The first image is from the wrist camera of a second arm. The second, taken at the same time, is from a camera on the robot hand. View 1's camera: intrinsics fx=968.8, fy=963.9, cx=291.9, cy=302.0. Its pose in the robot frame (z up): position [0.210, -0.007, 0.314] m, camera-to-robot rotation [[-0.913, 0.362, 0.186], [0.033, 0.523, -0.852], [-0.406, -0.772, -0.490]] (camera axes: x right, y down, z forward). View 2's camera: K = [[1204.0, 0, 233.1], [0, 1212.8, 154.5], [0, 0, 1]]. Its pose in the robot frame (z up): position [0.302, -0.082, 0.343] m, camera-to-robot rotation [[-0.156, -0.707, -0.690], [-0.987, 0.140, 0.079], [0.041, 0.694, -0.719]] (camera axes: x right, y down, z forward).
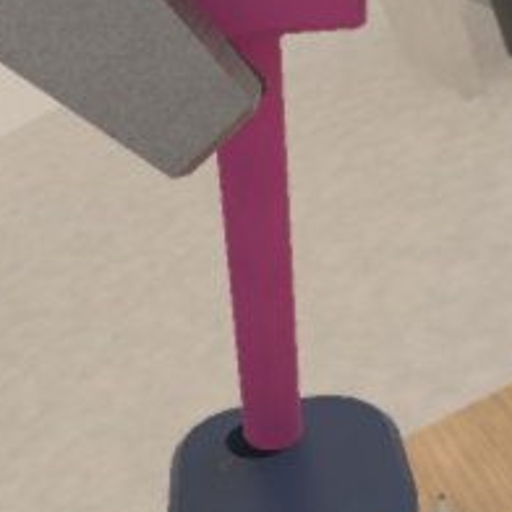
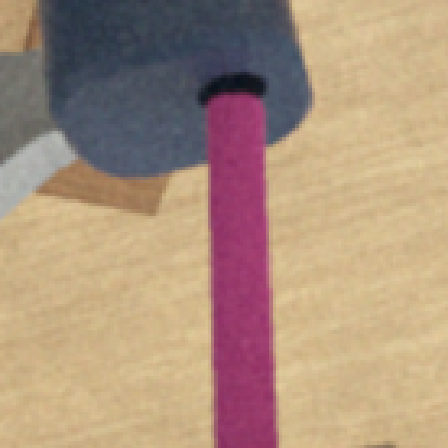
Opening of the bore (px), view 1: (260, 437)
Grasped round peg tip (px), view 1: (272, 430)
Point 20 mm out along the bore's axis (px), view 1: (227, 234)
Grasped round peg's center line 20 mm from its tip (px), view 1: (258, 240)
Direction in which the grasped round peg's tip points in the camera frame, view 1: [0.04, 0.81, 0.58]
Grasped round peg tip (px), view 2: (234, 107)
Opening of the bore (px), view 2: (232, 92)
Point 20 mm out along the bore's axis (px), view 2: (274, 302)
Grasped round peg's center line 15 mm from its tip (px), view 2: (240, 269)
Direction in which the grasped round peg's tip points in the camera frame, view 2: [-0.03, -0.91, 0.41]
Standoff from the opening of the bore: 0.8 mm
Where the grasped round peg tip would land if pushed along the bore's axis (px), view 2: (233, 100)
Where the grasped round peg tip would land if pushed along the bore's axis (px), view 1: (274, 437)
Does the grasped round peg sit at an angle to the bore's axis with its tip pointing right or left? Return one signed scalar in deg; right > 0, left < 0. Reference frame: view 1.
-3
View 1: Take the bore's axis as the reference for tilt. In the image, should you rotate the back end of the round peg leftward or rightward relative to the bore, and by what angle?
Leftward, 3°
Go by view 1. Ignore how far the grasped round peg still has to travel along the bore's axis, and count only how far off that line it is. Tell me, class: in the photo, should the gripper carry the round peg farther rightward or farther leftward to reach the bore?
It should carry it farther leftward.
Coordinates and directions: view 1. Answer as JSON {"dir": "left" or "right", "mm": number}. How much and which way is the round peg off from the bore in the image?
{"dir": "right", "mm": 1.2}
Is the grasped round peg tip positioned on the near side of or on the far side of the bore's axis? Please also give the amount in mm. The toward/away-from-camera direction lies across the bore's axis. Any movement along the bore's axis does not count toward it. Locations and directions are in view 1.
Near side, 0.2 mm
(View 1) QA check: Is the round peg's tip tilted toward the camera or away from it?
The tip is tilted 9° away from the camera.
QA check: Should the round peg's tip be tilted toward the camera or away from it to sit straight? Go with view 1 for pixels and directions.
The tip should be tilted 9° toward the camera.
